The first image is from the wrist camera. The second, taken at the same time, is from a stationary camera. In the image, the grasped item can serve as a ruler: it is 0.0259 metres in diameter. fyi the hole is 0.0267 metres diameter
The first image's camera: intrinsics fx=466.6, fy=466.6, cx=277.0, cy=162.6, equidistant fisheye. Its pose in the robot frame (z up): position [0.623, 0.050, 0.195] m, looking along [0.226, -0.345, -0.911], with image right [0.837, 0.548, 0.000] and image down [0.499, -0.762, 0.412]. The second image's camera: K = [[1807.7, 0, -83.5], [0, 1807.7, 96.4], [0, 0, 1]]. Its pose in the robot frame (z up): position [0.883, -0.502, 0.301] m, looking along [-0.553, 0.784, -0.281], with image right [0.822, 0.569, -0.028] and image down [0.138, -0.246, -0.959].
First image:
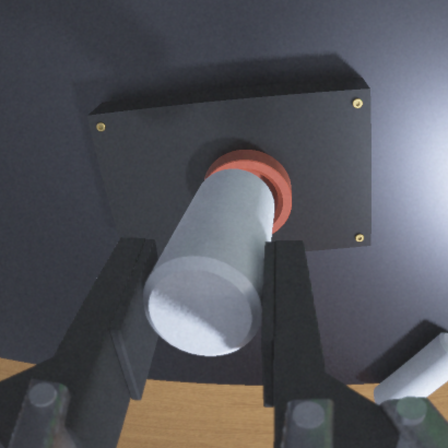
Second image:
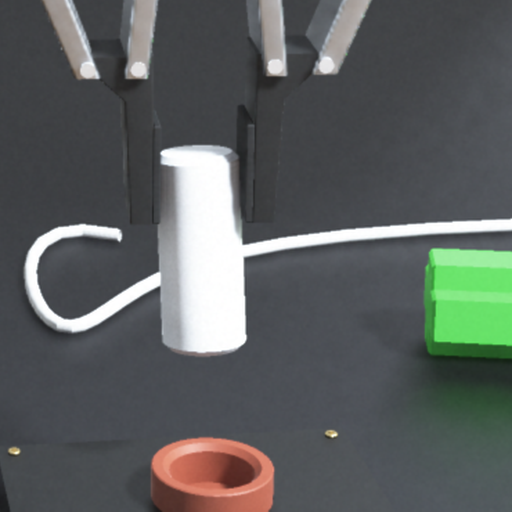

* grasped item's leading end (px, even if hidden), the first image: (235, 204)
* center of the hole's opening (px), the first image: (245, 202)
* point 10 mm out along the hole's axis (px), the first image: (244, 214)
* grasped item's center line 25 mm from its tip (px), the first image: (224, 237)
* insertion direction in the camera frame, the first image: [0.00, -0.41, 0.91]
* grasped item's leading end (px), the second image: (204, 345)
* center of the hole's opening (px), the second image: (212, 465)
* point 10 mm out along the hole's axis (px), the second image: (212, 436)
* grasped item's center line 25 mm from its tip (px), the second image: (201, 269)
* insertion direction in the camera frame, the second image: [0.03, 0.96, 0.28]
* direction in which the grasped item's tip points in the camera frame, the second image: [0.06, 0.99, 0.15]
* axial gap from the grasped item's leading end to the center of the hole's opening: 32.7 mm
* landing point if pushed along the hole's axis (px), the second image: (202, 439)
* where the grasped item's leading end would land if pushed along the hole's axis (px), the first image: (242, 163)
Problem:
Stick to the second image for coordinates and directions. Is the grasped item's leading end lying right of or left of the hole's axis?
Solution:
left
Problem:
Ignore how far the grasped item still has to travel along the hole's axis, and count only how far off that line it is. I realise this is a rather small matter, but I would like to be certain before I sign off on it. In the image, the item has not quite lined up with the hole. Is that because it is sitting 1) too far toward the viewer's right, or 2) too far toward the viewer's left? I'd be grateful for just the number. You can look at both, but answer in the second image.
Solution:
2
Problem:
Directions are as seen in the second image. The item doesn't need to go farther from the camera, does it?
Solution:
No, it doesn't.
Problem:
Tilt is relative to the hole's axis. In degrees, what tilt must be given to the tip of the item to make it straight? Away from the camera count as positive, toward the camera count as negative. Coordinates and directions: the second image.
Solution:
+7°
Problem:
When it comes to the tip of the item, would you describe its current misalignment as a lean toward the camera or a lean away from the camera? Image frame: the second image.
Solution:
Toward
